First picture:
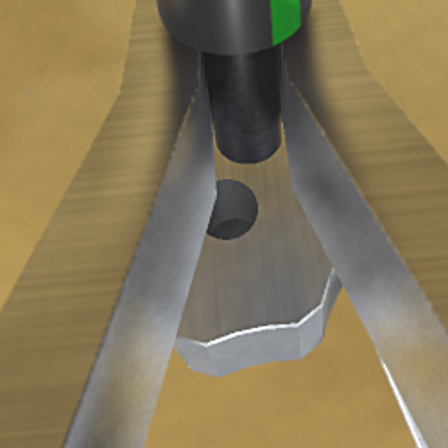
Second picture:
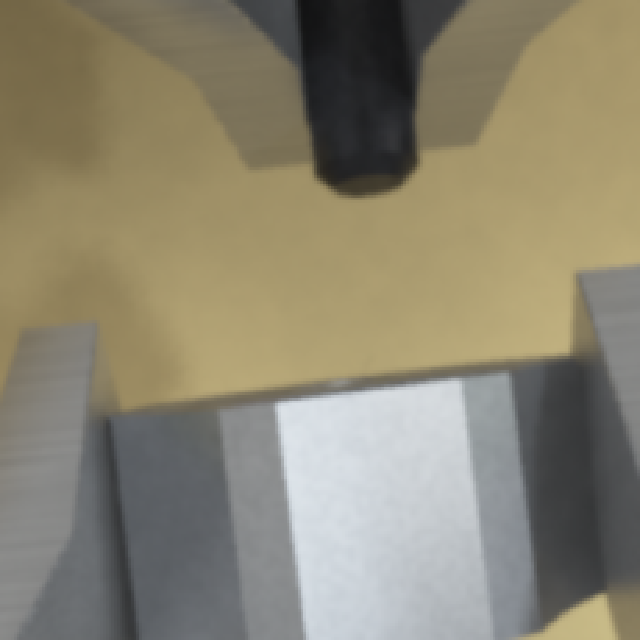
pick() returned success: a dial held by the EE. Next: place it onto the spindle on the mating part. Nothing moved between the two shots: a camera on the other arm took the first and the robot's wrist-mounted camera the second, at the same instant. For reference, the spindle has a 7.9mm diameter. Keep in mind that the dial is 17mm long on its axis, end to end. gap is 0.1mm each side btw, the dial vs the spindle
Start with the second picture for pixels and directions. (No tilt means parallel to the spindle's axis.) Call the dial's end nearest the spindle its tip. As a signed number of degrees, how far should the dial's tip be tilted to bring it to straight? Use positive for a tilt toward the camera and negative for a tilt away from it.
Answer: -9°
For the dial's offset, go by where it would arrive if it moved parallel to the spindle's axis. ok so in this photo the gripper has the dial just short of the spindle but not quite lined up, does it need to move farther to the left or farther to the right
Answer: farther to the right
